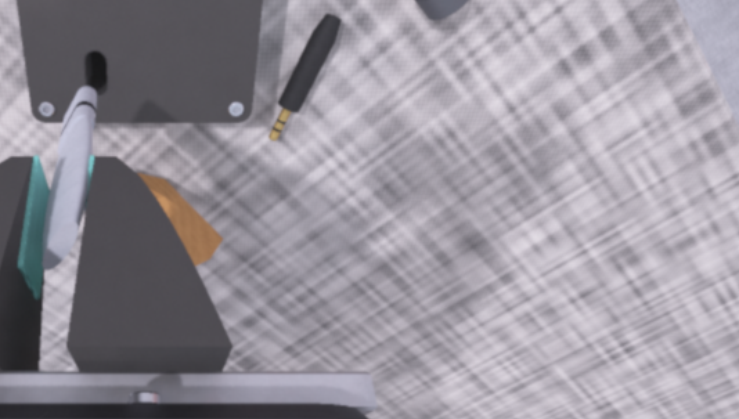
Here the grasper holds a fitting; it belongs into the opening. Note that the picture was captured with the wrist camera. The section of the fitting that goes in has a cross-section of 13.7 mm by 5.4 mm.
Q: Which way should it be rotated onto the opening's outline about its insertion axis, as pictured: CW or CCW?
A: CCW
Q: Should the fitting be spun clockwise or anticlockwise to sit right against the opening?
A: anticlockwise
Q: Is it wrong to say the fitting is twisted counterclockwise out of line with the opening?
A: Yes
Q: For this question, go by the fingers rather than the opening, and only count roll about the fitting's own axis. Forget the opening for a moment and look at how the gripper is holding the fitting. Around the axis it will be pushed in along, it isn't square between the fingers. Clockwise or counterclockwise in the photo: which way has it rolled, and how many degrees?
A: clockwise, 30 degrees
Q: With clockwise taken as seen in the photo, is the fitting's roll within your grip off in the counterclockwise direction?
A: No
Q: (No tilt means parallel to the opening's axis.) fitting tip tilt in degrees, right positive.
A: -3
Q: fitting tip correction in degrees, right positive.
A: 3
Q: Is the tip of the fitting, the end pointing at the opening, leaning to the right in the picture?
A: No
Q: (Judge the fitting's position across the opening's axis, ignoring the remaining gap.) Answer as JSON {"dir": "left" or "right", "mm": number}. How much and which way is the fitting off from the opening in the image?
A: {"dir": "left", "mm": 1.8}
